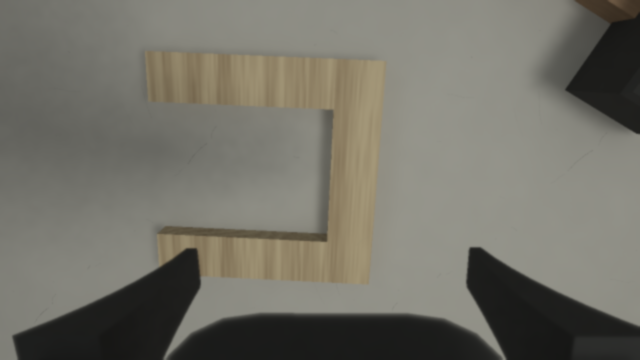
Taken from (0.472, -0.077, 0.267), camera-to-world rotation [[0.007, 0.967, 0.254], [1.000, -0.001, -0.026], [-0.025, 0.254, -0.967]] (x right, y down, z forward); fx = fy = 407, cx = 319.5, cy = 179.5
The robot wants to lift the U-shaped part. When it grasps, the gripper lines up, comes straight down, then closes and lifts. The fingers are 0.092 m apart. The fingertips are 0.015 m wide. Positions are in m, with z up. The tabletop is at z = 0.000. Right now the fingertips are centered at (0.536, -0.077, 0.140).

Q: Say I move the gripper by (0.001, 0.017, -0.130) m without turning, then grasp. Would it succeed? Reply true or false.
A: true

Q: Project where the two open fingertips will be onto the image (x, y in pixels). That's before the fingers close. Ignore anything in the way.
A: (286, 177) and (428, 175)
